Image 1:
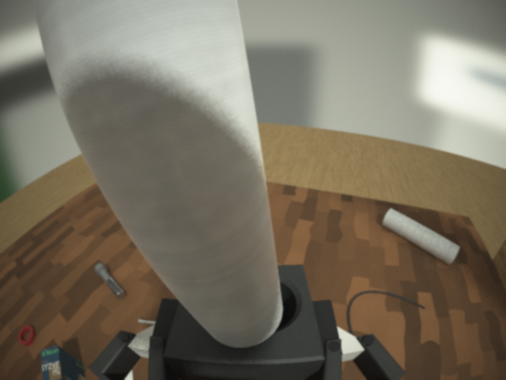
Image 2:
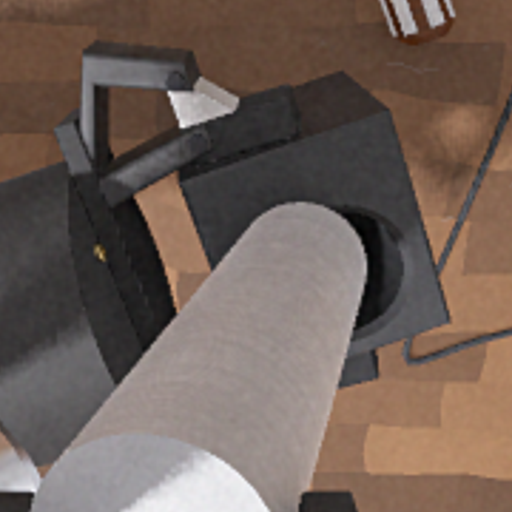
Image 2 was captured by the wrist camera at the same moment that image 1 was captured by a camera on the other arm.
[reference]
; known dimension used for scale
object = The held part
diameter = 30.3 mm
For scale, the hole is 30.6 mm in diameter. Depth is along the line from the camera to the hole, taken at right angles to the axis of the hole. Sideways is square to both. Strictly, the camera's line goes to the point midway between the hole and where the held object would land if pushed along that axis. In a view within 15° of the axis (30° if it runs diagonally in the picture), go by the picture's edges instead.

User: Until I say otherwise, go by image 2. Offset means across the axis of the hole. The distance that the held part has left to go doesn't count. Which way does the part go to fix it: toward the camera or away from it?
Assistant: Away from the camera, 8 mm.
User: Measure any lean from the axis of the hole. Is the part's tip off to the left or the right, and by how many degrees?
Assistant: The right, 11.8°
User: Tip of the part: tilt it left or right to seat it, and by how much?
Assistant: Left by 11.8°
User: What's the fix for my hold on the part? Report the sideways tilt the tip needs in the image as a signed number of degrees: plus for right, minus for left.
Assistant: -11.8°
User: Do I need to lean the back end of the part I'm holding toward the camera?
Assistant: No.
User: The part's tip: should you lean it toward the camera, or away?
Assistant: toward
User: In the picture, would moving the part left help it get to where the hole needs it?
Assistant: No
